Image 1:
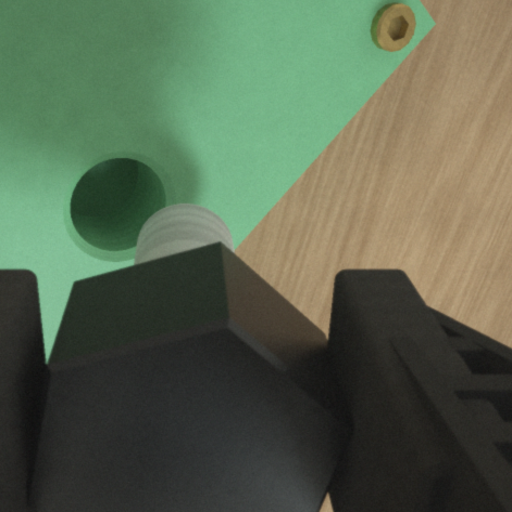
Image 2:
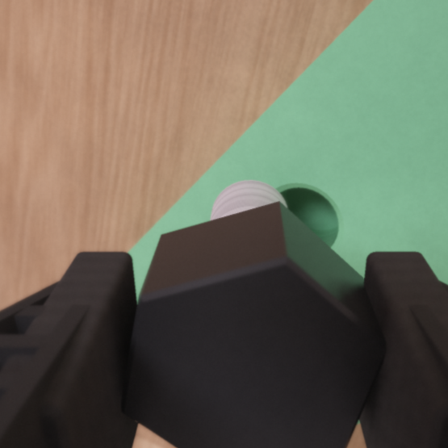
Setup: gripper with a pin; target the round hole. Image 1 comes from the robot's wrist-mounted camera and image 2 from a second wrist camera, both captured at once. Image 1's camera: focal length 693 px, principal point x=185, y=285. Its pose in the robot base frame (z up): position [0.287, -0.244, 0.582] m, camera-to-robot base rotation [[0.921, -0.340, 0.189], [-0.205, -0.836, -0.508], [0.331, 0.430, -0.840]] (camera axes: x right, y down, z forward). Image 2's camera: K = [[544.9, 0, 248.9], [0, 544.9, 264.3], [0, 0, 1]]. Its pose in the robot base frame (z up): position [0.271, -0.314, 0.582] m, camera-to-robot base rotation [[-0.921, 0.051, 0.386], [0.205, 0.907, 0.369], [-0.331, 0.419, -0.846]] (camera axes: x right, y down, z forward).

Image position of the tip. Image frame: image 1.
x=185, y=248
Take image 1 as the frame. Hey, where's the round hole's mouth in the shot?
x=121, y=208
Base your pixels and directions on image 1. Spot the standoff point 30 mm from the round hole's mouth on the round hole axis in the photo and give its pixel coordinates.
x=194, y=305
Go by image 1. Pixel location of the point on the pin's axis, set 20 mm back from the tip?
x=184, y=321
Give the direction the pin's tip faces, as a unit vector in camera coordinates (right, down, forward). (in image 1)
[0.00, -0.45, 0.89]
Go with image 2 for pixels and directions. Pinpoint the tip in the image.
x=250, y=217
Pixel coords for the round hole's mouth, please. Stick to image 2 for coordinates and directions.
x=299, y=226
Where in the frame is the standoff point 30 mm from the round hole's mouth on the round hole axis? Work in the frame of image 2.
x=242, y=306
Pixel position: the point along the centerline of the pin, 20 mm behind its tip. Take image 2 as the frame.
x=250, y=271
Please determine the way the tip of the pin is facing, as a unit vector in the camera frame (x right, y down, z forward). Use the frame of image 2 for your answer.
[0.00, -0.45, 0.89]
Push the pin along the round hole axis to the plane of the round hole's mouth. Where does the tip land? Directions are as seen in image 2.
x=264, y=202
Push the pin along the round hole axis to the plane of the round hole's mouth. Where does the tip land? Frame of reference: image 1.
x=167, y=228
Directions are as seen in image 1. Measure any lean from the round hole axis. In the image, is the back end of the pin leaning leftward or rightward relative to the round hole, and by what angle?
Leftward, 19°
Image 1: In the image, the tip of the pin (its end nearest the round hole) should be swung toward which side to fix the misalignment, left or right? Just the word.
left
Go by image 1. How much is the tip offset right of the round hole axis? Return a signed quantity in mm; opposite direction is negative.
7
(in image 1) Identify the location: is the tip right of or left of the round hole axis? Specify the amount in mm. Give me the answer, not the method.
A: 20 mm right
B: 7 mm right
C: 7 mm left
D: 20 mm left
B
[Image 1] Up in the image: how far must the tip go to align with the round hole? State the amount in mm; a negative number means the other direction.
4
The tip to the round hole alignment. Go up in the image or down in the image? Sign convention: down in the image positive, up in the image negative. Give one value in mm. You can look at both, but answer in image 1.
-4
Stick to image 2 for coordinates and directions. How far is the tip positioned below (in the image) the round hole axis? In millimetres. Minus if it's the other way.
-4
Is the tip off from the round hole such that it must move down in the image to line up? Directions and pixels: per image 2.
yes
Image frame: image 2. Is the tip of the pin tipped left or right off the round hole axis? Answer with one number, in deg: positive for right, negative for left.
-19
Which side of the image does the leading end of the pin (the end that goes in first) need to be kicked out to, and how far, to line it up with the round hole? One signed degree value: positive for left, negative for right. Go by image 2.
-19°
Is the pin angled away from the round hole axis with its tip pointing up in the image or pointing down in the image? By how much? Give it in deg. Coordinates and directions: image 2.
0 degrees
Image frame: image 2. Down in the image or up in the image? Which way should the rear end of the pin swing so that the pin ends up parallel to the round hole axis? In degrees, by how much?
0 degrees
